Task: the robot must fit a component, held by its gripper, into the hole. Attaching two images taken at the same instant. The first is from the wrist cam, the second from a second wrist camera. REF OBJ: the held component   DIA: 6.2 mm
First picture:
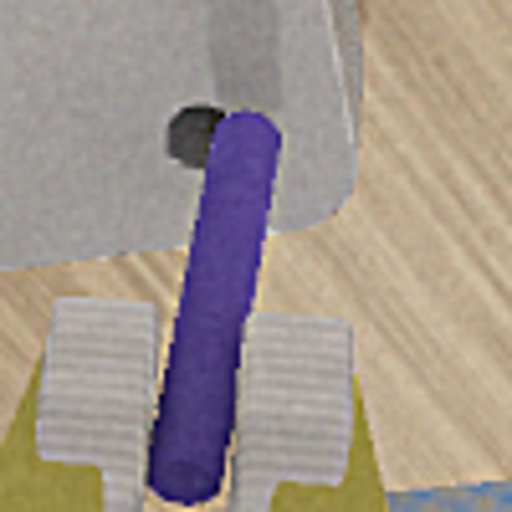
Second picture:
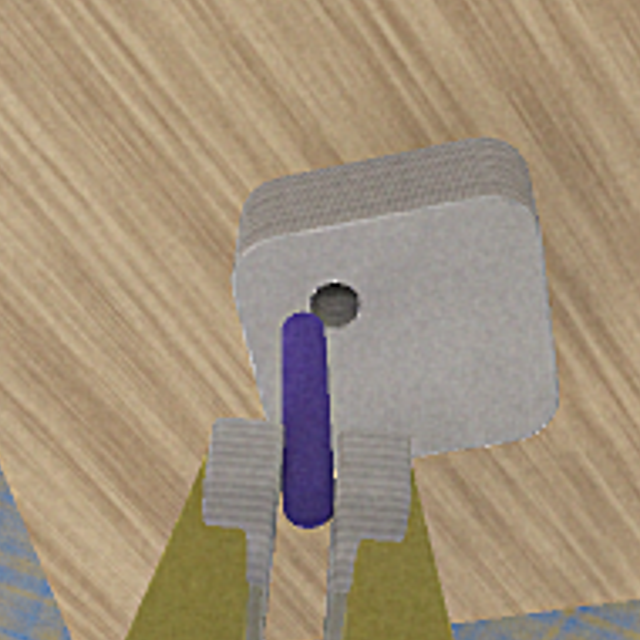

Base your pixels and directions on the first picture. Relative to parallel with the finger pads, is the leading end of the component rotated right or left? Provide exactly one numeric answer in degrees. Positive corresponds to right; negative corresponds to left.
+4
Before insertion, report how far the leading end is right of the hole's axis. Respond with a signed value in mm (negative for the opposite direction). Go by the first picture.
+4.1
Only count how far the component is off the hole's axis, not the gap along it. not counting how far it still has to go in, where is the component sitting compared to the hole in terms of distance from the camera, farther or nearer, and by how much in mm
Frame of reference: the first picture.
nearer, 2.7 mm
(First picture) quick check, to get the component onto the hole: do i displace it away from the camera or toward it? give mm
away from the camera, 2.7 mm
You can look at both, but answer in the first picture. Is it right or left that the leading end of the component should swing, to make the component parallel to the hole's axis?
left
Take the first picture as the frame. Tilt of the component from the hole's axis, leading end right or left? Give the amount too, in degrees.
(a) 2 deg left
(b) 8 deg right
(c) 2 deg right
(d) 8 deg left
c
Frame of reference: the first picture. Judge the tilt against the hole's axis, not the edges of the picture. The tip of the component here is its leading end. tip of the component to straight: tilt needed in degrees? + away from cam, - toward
+3°
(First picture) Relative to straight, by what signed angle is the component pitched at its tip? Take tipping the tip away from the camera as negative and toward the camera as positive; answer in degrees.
+3°
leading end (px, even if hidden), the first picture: (248, 135)
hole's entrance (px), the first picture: (202, 139)
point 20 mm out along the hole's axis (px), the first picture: (183, 269)
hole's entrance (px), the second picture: (335, 306)
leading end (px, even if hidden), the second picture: (303, 330)
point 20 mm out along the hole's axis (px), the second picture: (332, 383)
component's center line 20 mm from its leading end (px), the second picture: (305, 402)
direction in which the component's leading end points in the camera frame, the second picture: [0.03, -0.62, 0.79]
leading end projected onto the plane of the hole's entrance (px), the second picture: (303, 320)
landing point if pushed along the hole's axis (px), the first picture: (249, 119)
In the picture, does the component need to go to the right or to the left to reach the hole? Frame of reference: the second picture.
It needs to go to the right.
